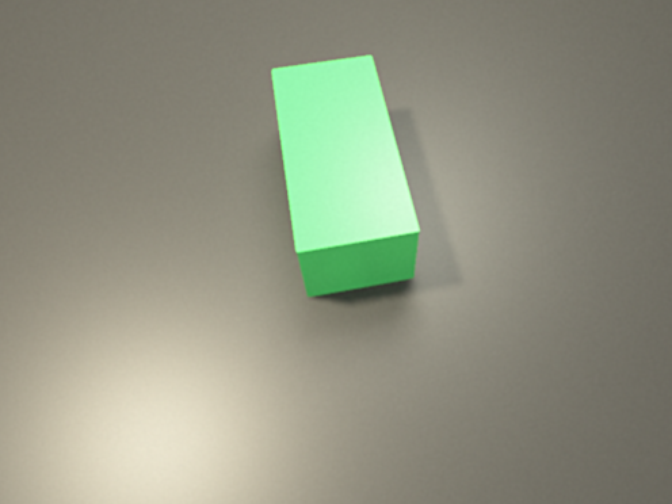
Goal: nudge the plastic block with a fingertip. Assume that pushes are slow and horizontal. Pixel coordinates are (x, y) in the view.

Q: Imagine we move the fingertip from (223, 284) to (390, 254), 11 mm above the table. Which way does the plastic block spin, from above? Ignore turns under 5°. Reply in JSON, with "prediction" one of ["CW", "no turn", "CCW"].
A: {"prediction": "CCW"}
